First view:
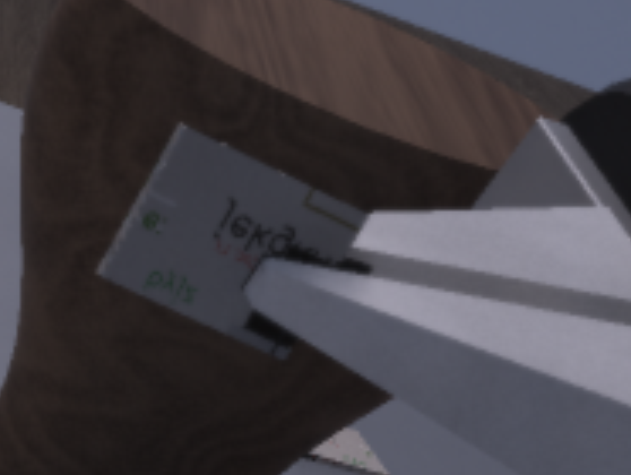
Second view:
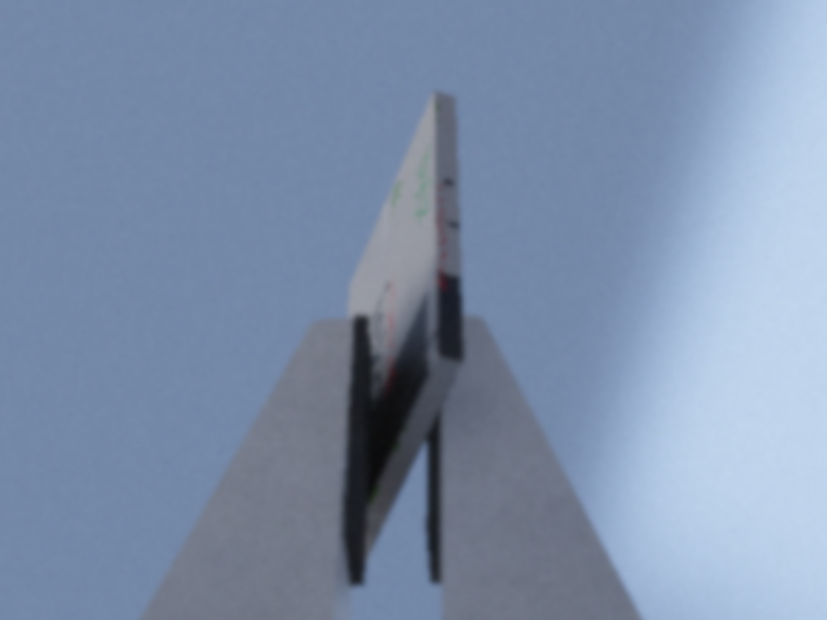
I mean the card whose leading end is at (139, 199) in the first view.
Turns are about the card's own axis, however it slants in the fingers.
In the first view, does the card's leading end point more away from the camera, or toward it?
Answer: toward

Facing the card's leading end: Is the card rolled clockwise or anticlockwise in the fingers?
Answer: anticlockwise

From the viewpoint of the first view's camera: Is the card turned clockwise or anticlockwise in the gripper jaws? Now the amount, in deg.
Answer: anticlockwise, 21.9 degrees

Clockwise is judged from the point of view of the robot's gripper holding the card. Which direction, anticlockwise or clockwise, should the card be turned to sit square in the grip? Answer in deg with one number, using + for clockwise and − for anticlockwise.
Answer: -21.9

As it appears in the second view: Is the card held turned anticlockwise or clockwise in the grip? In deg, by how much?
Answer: clockwise, 21.9 degrees
